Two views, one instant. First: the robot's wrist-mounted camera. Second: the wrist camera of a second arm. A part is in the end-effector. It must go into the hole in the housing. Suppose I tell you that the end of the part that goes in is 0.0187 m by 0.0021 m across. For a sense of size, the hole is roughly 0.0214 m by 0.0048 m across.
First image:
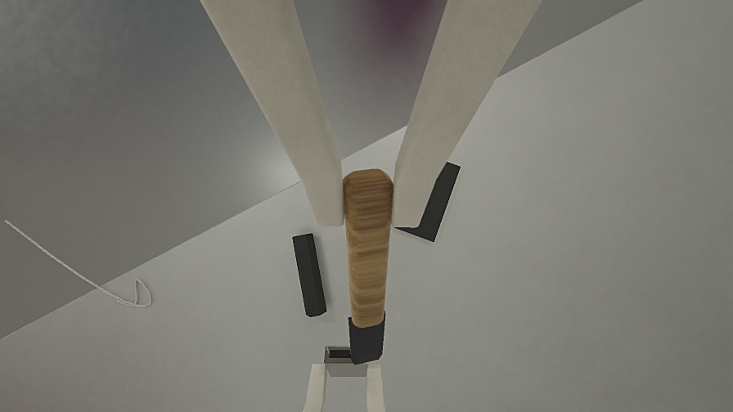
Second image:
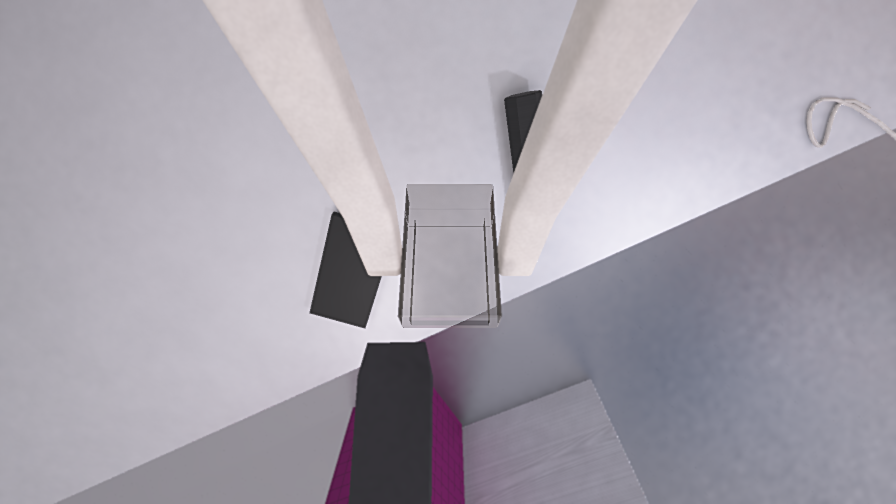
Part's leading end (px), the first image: (366, 361)
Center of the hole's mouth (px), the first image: (345, 354)
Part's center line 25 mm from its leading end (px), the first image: (366, 342)
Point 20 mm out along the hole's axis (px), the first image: (344, 345)
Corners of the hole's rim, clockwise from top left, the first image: (329, 349), (362, 350), (362, 358), (328, 358)
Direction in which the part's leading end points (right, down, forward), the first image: [-0.01, 0.76, 0.65]
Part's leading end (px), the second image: (396, 342)
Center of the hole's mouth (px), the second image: (449, 323)
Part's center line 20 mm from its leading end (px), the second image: (392, 430)
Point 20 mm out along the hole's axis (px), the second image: (449, 402)
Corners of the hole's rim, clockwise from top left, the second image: (409, 320), (490, 320), (488, 325), (411, 325)
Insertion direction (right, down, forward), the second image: [0.00, -0.89, 0.46]
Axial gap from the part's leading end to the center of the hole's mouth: 6.5 mm
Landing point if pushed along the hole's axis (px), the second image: (397, 316)
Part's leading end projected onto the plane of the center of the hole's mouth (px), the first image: (366, 363)
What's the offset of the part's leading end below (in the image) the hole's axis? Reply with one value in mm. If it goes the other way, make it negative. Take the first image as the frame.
5.7
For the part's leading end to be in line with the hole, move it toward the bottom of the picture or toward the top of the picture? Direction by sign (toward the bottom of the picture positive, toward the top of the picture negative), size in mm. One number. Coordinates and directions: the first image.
-5.7
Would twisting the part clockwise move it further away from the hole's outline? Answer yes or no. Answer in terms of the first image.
No
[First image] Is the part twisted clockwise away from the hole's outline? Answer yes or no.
No
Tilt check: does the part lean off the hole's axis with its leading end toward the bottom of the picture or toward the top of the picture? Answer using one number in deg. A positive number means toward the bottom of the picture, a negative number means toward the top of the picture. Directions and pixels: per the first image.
10
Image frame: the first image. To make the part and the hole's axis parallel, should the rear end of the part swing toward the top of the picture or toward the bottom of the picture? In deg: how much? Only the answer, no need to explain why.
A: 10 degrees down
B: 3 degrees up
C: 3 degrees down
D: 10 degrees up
A
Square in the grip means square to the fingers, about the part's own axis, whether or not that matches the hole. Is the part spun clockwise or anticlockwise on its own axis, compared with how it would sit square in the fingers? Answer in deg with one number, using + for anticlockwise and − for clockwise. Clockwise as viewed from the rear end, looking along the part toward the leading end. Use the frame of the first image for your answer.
13
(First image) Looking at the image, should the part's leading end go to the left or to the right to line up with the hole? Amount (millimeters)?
13.4 mm left
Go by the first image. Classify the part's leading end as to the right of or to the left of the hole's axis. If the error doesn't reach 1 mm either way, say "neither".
Right
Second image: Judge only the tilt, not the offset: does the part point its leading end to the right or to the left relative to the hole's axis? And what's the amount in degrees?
1 degree left
